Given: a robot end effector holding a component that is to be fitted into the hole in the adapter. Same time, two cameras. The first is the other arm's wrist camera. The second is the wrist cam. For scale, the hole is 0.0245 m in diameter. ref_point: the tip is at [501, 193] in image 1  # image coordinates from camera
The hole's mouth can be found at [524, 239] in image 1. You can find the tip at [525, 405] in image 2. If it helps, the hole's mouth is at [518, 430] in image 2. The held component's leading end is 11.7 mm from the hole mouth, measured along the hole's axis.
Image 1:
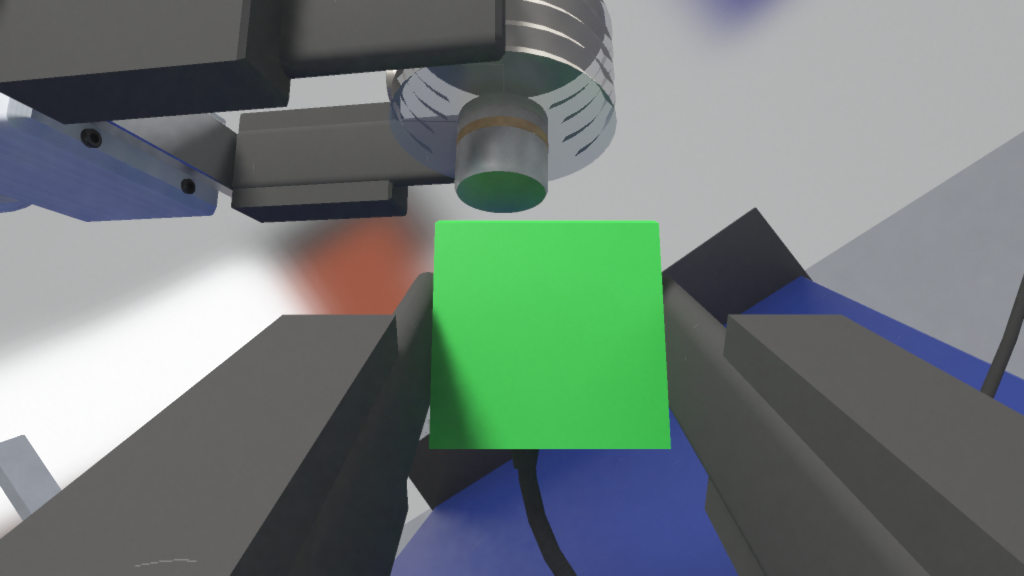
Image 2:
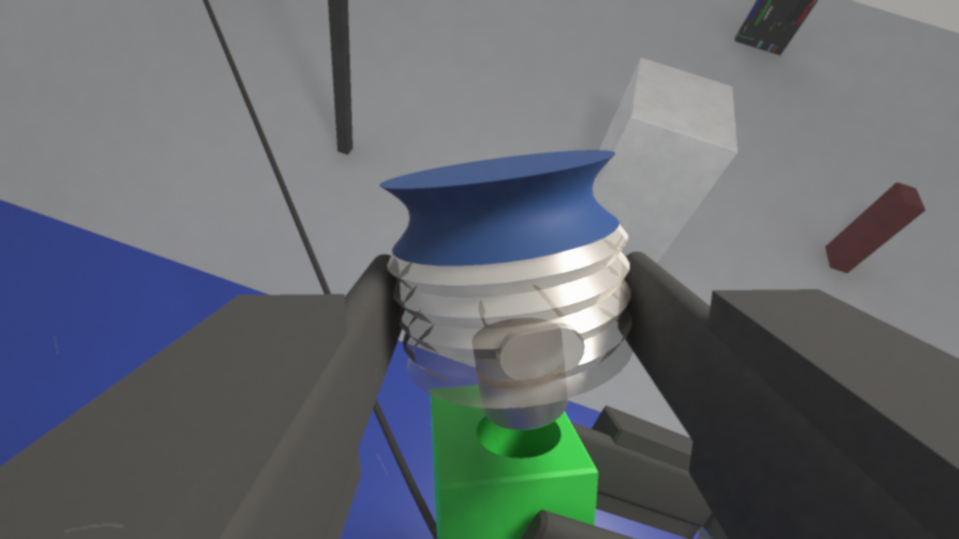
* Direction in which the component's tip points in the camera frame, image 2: [0.13, 0.95, 0.28]
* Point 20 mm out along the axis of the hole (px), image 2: [519, 368]
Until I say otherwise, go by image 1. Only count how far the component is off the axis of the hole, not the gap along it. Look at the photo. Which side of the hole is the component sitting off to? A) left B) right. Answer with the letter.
A
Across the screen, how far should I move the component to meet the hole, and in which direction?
5.6 mm to the right
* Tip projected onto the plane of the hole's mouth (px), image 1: [501, 239]
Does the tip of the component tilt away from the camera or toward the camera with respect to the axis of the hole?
Toward
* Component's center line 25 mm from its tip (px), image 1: [503, 108]
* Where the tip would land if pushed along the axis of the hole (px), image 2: [524, 442]
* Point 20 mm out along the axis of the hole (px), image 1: [523, 163]
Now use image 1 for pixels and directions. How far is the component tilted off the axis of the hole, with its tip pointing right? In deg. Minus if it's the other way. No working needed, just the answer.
-1
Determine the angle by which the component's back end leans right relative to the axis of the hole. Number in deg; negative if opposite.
1
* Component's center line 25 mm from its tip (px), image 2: [514, 320]
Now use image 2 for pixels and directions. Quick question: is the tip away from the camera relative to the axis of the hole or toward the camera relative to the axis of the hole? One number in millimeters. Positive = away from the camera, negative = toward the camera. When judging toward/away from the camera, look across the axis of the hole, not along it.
-5.4
